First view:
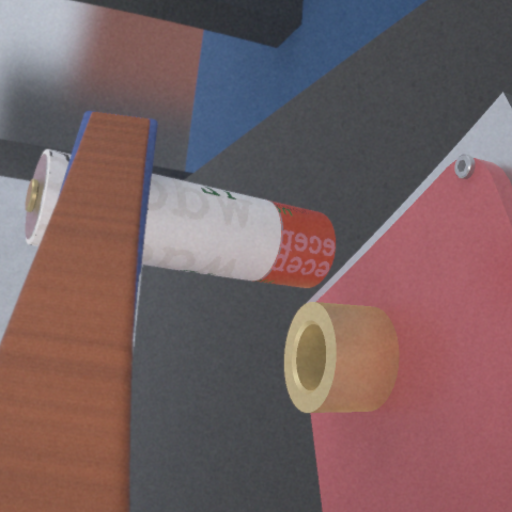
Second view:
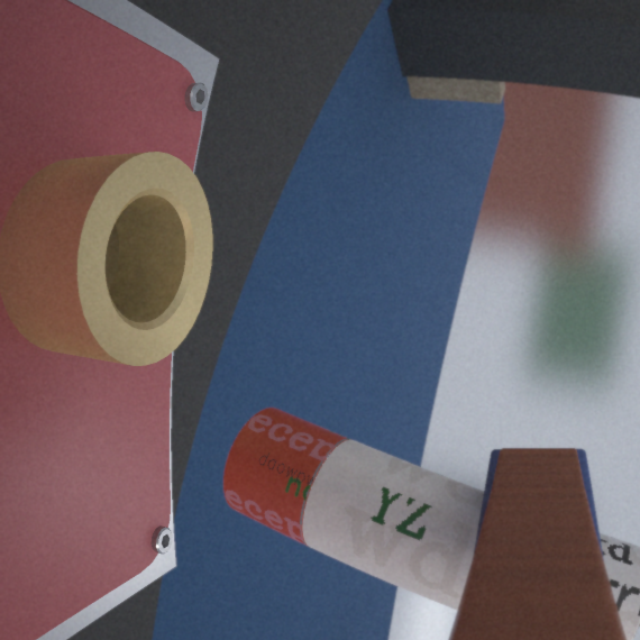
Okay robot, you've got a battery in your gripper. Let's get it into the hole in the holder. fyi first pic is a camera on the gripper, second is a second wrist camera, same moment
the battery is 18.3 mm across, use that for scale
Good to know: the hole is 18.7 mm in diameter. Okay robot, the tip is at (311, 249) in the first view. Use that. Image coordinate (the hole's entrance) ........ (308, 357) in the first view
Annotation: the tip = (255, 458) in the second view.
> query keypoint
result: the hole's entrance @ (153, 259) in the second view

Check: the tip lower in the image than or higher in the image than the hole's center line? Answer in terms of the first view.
higher
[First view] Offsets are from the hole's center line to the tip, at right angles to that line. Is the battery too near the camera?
Yes
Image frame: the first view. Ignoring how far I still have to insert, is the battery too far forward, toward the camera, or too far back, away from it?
It's too far forward.
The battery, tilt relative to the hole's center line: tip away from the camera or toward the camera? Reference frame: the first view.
away
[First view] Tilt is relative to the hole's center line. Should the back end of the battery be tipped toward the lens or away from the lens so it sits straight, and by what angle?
Away from the lens, 11°
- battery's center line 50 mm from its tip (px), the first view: (109, 211)
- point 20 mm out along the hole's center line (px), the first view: (240, 353)
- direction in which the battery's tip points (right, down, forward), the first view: [0.85, 0.21, 0.49]
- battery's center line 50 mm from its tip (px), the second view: (539, 576)
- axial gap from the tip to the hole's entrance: 12 mm
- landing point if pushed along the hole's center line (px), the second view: (197, 446)
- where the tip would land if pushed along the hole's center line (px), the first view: (355, 255)
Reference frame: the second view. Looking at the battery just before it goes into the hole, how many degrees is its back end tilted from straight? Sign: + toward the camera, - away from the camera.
+3°
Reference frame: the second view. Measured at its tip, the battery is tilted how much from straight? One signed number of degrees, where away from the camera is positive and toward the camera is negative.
+3°
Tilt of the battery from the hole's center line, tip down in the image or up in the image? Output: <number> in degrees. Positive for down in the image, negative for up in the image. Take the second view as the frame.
-11
